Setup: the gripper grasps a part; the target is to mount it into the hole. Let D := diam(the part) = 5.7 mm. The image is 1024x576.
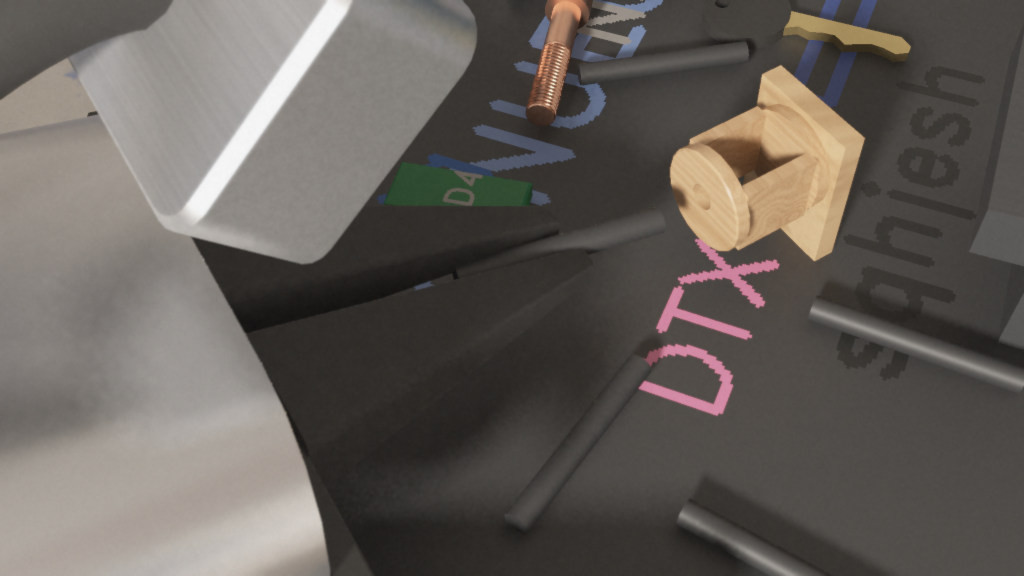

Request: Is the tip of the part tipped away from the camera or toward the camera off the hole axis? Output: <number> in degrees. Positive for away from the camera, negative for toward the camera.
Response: -2.5

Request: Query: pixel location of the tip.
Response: (659, 220)

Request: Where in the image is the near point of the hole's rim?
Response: (707, 193)

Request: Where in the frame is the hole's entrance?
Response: (701, 196)

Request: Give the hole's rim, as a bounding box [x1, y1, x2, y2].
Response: [693, 183, 710, 209]

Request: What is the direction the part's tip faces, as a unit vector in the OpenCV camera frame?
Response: [0.93, -0.27, 0.24]

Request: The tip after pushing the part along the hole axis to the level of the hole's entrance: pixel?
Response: (704, 197)

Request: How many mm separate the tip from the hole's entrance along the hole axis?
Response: 12 mm

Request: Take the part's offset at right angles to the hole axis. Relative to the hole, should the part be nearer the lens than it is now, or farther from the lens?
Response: Farther

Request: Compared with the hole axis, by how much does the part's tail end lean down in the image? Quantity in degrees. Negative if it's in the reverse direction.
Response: -10.2

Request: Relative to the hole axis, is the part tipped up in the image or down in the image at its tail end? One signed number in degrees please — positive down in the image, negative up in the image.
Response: -10.2
